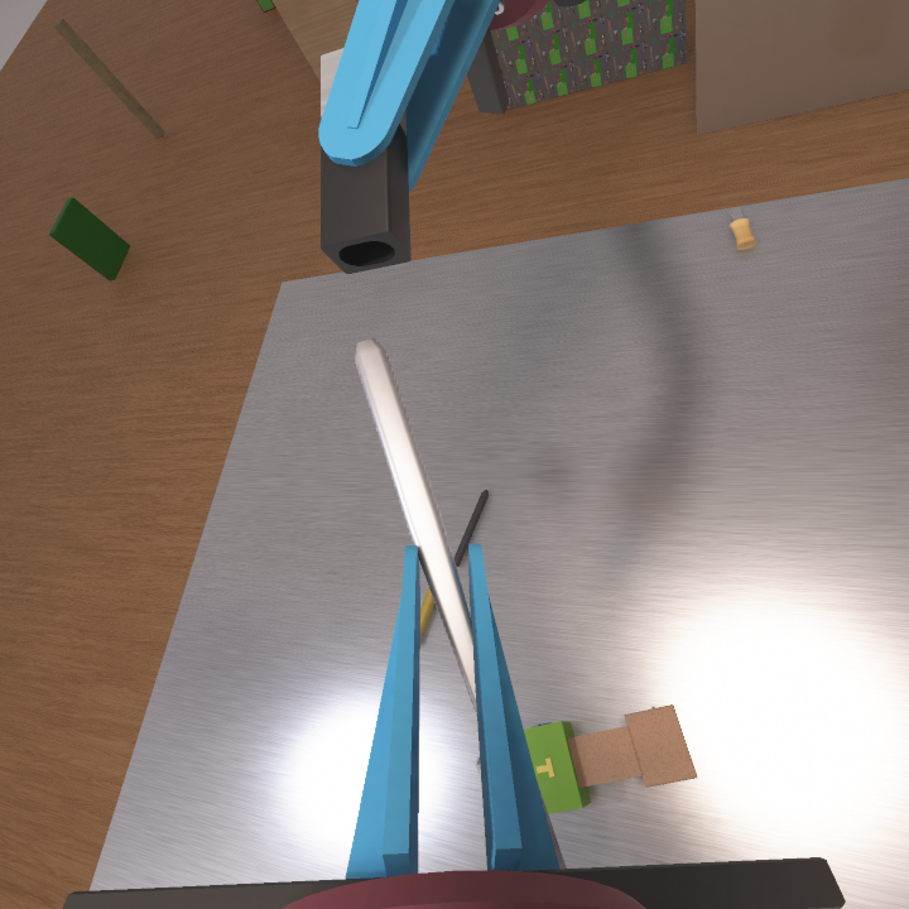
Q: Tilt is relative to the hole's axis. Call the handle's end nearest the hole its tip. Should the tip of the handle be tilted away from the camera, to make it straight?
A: No
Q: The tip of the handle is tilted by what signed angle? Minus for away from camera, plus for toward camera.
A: -8°
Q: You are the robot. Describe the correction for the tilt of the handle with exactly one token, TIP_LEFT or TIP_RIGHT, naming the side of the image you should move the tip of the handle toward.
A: TIP_RIGHT
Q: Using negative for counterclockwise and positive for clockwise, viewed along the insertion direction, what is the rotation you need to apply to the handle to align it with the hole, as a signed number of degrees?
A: -18°
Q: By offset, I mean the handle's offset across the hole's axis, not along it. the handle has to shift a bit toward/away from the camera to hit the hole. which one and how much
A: toward, 11 mm
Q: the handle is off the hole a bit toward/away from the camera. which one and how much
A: away, 11 mm
